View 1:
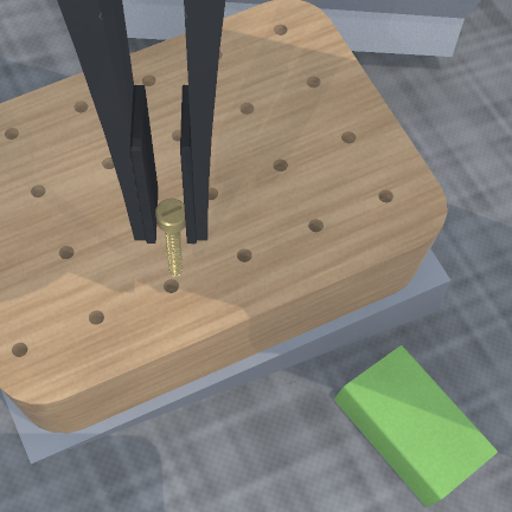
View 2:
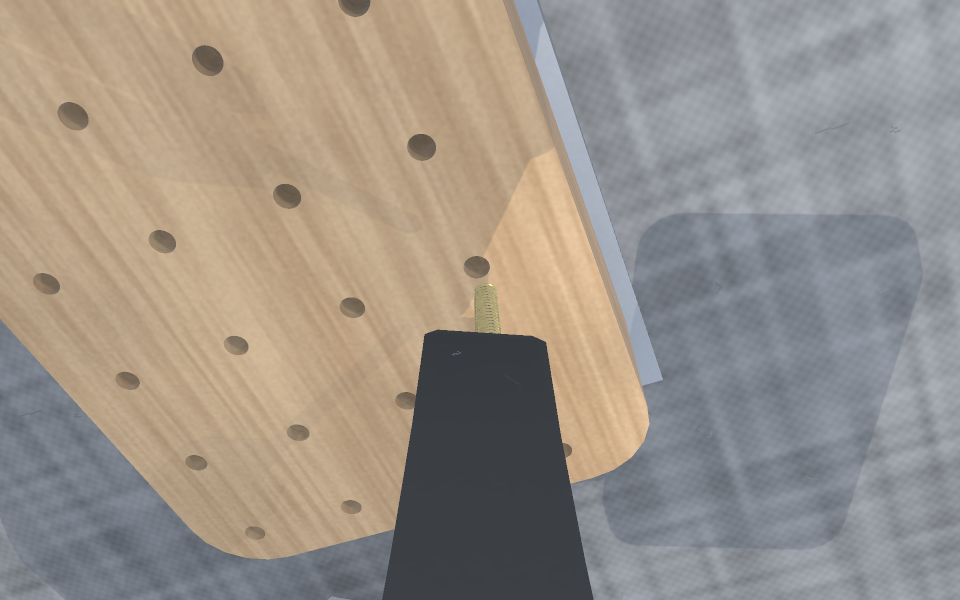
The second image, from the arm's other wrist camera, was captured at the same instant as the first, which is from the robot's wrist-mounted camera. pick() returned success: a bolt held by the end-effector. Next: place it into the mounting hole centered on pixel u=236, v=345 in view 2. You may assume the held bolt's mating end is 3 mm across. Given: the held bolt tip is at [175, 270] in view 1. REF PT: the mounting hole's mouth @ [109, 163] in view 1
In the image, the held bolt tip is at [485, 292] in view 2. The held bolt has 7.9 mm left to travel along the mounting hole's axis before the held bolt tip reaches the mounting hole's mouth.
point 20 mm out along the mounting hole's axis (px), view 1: [93, 93]
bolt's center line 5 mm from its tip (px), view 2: [487, 315]
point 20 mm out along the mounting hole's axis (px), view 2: [194, 448]
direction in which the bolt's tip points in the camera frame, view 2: [-0.03, -0.55, 0.83]
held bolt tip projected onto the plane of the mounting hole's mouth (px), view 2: [485, 258]
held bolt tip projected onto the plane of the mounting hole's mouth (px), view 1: [177, 290]
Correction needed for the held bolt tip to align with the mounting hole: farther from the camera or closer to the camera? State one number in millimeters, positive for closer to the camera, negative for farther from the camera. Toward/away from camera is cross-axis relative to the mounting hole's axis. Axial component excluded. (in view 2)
-23.1
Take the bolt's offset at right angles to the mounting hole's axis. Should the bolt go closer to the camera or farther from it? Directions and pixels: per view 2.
Farther
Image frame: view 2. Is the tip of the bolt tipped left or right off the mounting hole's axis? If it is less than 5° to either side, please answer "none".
none
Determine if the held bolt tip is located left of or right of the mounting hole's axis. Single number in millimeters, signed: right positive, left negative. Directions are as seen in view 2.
30.1
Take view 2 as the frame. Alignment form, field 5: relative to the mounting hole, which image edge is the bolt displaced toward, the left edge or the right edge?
Right edge
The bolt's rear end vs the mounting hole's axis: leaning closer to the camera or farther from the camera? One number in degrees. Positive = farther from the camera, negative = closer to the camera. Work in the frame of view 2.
-1.7
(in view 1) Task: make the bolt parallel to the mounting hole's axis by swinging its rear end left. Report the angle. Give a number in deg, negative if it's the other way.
1.1
